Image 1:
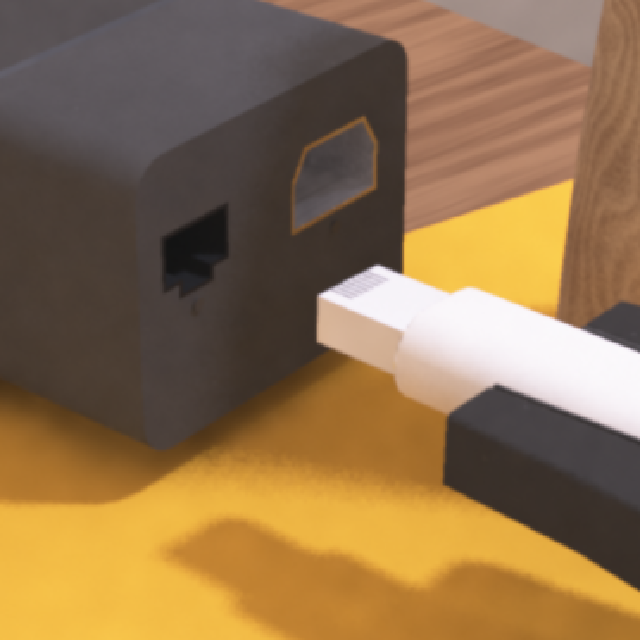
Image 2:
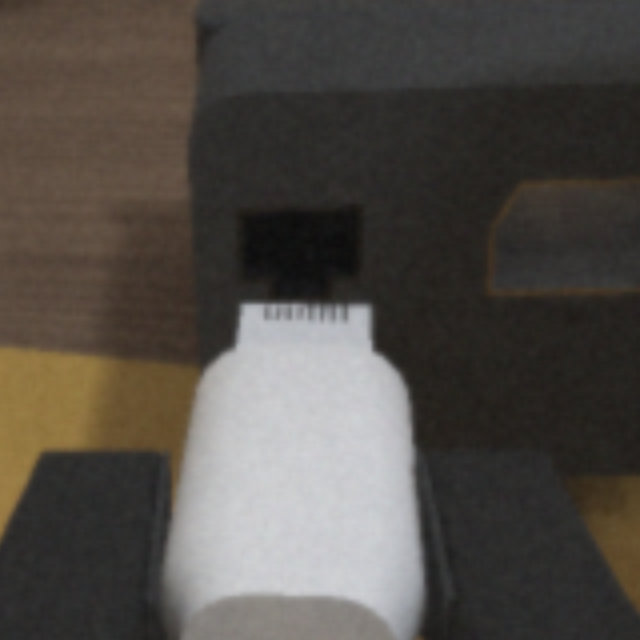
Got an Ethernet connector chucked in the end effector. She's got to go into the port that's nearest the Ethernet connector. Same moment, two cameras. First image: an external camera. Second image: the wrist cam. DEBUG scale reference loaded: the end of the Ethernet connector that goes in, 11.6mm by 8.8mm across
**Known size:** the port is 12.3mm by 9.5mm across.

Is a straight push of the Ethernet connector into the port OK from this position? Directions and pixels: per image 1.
Yes. It's lined up and straight, so slide it straight in.
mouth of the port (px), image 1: (195,247)
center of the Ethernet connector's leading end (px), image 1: (346,302)
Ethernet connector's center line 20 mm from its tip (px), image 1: (469,354)
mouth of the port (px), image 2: (299,245)
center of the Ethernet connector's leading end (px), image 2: (305,337)
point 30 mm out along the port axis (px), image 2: (304,359)
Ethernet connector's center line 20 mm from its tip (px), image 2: (300,434)
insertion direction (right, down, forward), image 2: [0.01, -0.52, 0.85]
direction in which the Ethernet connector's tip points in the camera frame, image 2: [0.05, -0.52, 0.85]
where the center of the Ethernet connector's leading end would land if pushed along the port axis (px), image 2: (301,242)
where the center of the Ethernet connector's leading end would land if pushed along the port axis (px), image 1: (196,245)
